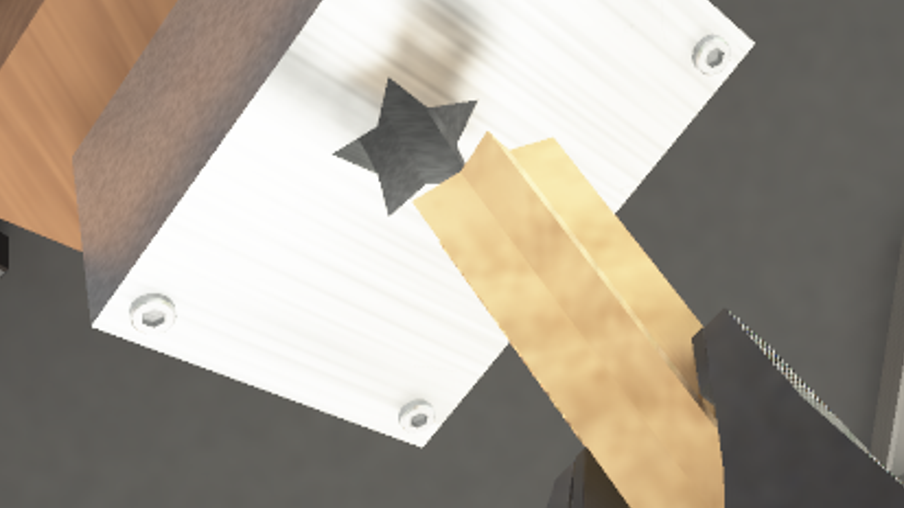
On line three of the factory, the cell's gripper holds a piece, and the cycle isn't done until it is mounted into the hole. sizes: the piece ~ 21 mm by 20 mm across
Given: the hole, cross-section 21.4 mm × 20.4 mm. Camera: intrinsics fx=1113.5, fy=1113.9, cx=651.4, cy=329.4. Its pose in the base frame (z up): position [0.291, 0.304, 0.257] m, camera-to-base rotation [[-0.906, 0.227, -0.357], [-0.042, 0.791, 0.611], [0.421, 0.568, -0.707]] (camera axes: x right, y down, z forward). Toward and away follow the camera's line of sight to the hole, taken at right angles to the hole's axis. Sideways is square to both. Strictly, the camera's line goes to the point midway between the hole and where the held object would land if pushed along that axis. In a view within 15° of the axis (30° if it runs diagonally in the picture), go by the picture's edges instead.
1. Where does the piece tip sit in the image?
(483, 183)
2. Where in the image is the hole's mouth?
(413, 147)
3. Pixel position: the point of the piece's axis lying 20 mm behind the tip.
(569, 299)
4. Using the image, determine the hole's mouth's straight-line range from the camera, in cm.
16.0 cm
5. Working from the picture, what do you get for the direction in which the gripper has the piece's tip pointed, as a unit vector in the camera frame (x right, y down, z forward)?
[-0.58, -0.76, 0.30]
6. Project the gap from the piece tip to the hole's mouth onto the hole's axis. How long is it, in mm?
16 mm
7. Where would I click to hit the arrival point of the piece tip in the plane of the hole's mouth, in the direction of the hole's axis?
(447, 130)
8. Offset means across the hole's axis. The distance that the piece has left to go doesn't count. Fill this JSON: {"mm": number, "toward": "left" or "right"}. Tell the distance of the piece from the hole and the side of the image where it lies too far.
{"mm": 5, "toward": "right"}
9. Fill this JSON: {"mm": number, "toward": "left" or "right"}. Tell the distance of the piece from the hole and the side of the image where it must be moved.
{"mm": 5, "toward": "left"}
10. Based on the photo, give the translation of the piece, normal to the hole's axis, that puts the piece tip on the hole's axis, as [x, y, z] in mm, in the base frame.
[5.0, 1.8, 0.0]
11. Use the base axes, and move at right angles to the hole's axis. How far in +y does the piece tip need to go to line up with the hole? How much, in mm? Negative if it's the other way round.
2
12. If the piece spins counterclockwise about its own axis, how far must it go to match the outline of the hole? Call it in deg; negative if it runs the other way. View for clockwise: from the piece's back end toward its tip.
7
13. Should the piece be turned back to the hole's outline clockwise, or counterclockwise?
counterclockwise
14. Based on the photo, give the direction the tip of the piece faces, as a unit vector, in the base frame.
[0.25, -0.39, -0.89]
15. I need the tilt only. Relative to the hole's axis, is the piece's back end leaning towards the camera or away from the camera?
away
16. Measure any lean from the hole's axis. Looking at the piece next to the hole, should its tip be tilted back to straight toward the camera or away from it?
Its tip should be tilted back away from the camera.
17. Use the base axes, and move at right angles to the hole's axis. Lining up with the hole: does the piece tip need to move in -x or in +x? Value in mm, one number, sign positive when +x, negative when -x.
5
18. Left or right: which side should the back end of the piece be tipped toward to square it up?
Left
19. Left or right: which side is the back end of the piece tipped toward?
Right
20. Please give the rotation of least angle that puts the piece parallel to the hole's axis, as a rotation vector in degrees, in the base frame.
[23, 15, 0]
